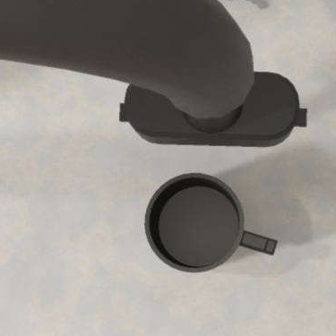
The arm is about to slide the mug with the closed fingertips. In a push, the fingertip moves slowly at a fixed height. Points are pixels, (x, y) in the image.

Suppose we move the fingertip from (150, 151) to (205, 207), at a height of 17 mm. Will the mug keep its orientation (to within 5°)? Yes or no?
No
